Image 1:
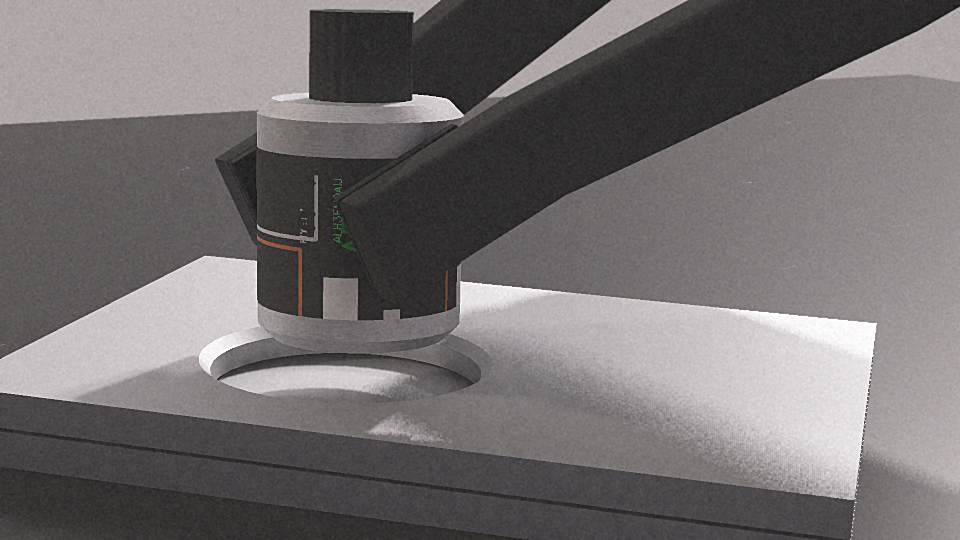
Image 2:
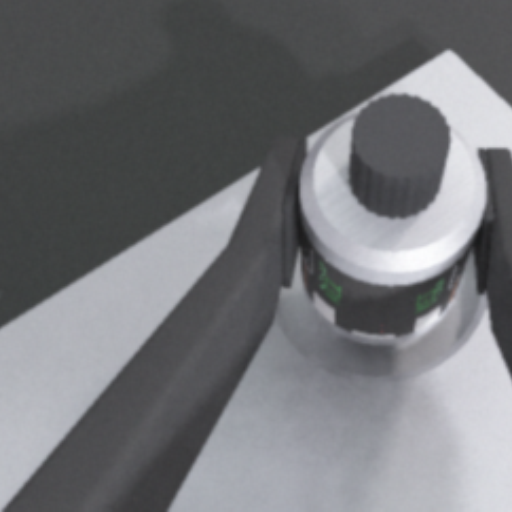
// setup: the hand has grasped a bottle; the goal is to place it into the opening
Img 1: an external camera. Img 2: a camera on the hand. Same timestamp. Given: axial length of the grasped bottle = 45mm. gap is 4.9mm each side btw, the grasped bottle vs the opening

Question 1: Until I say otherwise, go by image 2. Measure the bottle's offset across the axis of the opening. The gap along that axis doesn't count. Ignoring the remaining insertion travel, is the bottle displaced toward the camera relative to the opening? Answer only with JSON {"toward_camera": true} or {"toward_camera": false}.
{"toward_camera": true}
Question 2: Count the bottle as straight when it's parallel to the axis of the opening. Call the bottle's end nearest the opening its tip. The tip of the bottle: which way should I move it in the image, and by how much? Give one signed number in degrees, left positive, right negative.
-3°
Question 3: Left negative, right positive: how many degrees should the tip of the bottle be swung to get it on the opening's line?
3°
